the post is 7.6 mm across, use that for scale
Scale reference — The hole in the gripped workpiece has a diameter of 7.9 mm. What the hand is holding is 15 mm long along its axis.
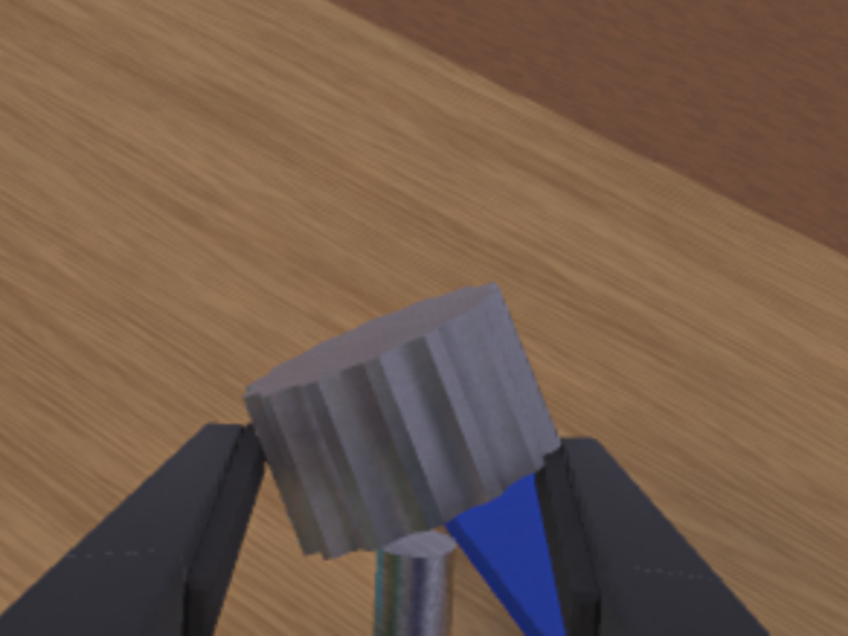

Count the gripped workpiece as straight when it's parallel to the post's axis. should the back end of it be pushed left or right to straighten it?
right
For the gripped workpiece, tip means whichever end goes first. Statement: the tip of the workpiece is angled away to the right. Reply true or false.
true
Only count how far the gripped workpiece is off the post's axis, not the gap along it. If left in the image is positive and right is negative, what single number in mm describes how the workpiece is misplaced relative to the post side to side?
-1 mm
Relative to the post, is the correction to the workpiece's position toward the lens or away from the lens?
Away from the lens
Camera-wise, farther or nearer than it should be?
Nearer
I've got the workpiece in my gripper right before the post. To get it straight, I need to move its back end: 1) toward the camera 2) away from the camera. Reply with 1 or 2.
1
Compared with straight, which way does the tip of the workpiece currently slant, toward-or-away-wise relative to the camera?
Toward the camera
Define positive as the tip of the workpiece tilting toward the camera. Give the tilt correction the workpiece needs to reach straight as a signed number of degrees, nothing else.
-4
